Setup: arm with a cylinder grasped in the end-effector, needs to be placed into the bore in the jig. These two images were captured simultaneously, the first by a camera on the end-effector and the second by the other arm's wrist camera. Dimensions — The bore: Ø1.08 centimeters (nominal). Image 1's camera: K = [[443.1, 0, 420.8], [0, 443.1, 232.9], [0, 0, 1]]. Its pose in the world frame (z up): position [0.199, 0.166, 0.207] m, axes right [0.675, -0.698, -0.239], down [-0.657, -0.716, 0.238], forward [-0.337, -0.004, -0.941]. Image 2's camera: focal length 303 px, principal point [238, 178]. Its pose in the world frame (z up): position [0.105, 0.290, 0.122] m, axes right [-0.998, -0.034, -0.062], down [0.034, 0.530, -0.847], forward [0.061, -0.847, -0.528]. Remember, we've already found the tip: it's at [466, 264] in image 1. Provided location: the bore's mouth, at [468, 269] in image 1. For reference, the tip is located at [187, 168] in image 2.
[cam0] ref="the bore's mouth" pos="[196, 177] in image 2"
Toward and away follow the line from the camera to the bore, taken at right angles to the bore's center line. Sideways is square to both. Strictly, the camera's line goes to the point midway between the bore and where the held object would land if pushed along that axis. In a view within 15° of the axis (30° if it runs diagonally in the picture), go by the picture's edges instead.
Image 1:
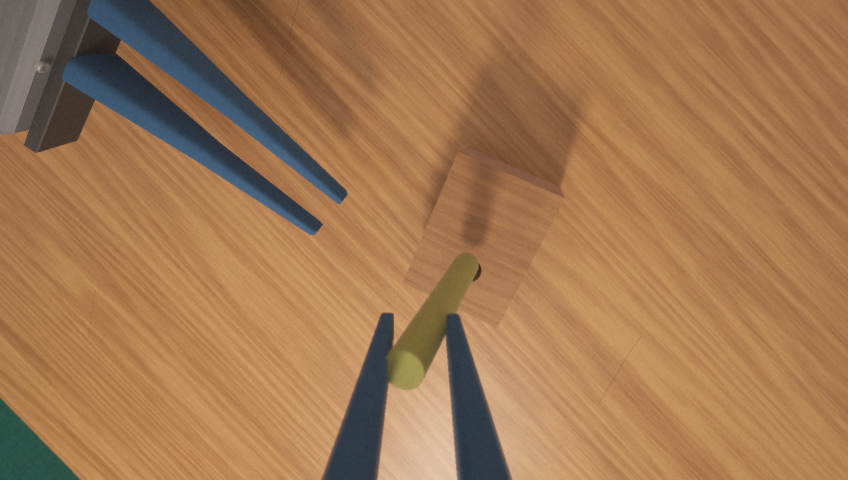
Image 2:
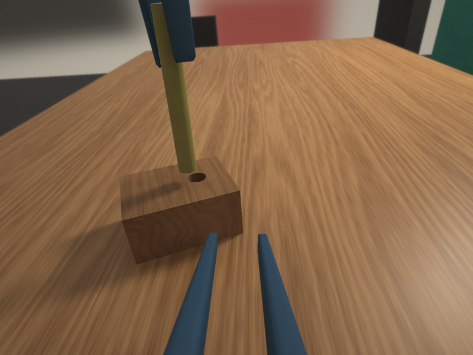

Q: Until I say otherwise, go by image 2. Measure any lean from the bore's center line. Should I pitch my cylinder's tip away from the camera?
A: No.
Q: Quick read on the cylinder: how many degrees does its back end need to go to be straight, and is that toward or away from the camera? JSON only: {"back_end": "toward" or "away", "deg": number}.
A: {"back_end": "away", "deg": 1.8}
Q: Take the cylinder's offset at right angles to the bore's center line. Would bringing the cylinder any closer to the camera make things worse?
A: Yes
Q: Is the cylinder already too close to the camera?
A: Yes
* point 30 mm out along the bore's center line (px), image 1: [456, 296]
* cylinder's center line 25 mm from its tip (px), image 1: [453, 286]
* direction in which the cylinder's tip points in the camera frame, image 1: [0.27, -0.24, 0.93]
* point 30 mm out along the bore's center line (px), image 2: [189, 129]
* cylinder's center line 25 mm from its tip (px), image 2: [181, 127]
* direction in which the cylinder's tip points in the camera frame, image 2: [0.04, 0.83, 0.55]
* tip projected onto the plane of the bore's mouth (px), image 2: [189, 180]
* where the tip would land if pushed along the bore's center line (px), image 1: [468, 258]
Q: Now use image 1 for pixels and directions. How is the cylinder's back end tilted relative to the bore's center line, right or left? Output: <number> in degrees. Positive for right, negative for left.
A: -1.9
